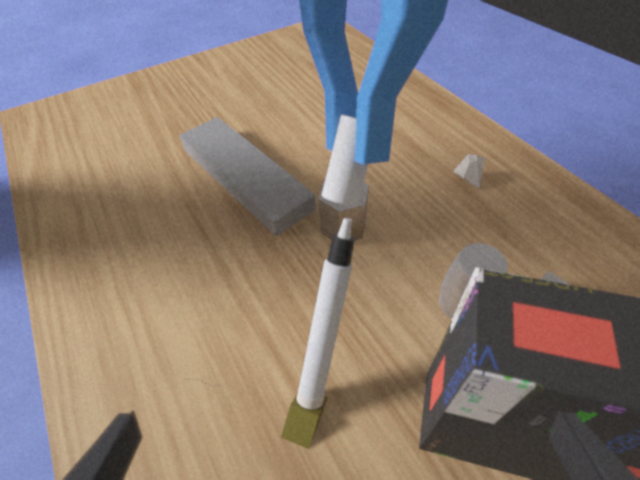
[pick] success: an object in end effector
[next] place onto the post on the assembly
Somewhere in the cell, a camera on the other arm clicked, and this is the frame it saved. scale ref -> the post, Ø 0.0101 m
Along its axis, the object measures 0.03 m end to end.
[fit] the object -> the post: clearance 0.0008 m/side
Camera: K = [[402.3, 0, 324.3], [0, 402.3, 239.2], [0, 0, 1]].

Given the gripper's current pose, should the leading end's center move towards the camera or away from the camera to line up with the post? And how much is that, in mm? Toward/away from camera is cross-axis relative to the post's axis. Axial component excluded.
5 mm away
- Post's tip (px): (347, 219)
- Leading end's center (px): (339, 199)
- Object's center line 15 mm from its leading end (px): (349, 161)
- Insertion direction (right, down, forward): [-0.19, 0.94, 0.28]
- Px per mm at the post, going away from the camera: 0.6
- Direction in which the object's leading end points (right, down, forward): [-0.24, 0.93, 0.30]
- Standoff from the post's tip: 8 mm
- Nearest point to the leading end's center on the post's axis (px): (351, 199)
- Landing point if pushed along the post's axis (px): (335, 219)
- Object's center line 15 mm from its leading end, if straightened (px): (347, 160)
